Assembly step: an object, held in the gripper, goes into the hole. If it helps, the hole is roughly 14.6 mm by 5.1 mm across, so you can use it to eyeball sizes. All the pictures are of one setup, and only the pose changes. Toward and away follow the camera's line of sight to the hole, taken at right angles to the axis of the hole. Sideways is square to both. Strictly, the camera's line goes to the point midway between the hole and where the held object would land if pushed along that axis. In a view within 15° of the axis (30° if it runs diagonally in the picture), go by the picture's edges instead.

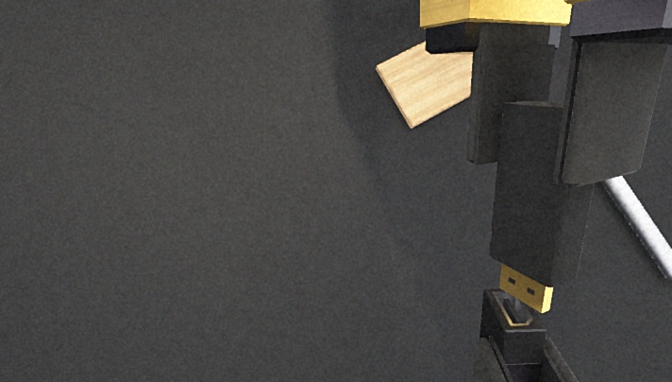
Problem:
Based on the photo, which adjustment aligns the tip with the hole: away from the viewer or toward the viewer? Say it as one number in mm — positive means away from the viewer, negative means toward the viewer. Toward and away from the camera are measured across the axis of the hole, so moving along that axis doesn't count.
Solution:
0
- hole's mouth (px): (513, 307)
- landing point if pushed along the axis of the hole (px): (523, 309)
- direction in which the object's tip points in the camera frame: [0.02, 0.93, 0.37]

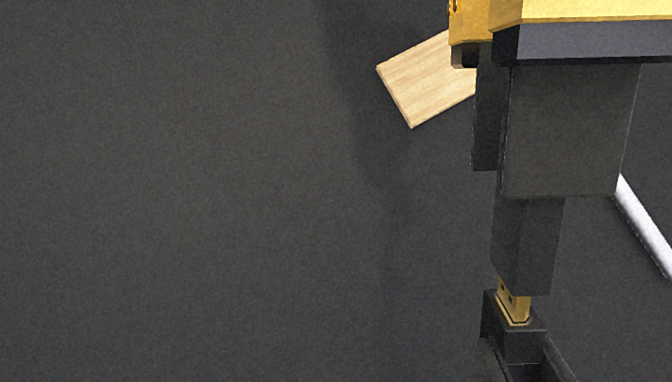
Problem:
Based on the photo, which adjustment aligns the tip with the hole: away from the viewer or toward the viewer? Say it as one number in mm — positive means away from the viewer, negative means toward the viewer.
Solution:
0
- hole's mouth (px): (513, 307)
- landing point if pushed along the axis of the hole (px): (513, 307)
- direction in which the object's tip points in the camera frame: [0.02, 0.93, 0.37]

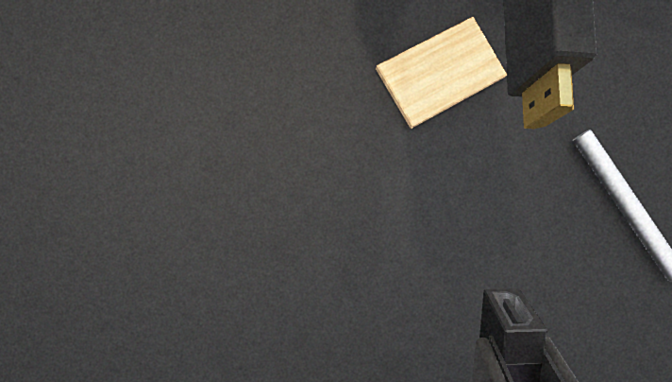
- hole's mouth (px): (513, 307)
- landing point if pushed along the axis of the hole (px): (524, 308)
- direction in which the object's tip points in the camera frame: [0.02, 1.00, -0.09]

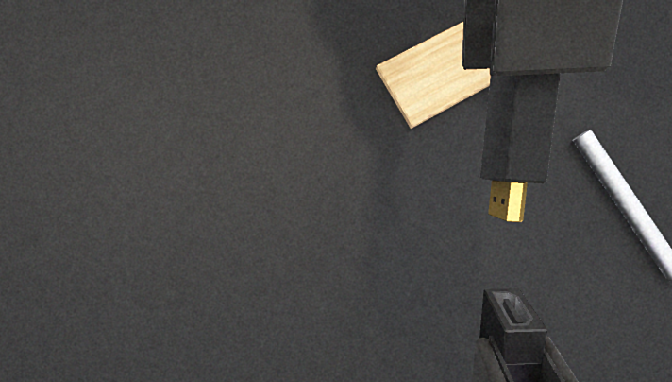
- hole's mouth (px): (513, 307)
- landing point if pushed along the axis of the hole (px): (496, 307)
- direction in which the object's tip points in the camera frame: [-0.06, 0.99, 0.15]

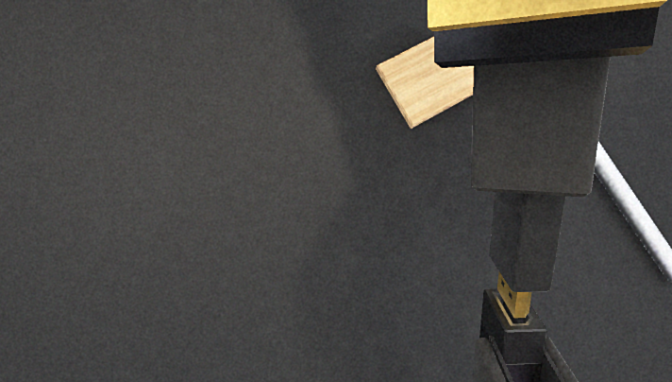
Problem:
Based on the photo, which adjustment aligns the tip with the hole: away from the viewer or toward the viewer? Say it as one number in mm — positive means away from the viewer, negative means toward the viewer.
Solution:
0
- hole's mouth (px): (513, 307)
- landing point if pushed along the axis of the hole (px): (512, 306)
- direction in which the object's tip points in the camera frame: [0.02, 0.93, 0.37]

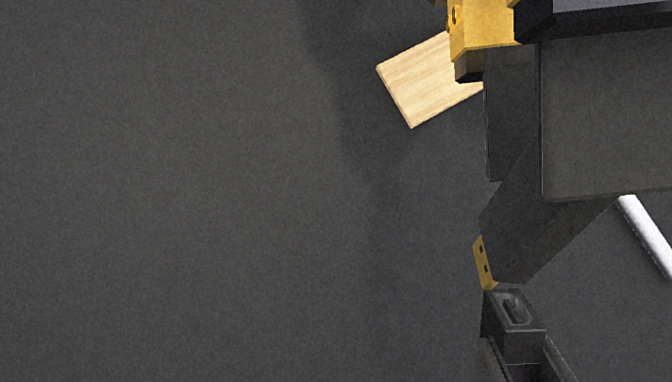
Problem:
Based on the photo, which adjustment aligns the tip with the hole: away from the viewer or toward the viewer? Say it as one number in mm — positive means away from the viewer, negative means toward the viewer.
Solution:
-5
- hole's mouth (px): (513, 307)
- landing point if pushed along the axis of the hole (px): (481, 292)
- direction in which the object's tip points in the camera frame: [-0.24, 0.60, 0.76]

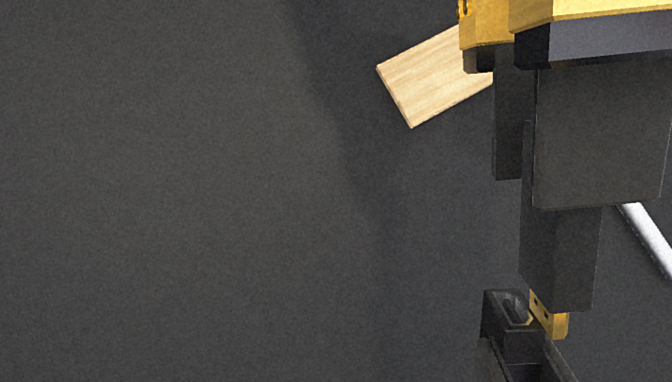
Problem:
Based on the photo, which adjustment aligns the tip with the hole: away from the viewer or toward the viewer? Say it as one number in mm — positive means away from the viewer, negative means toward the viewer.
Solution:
4
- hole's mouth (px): (513, 307)
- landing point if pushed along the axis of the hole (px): (548, 323)
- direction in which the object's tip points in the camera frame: [0.10, 0.93, 0.35]
